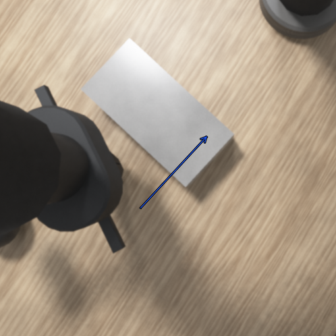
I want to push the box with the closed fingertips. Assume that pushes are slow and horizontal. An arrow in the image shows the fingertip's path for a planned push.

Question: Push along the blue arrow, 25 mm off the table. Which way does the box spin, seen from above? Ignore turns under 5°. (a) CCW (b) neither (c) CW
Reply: a
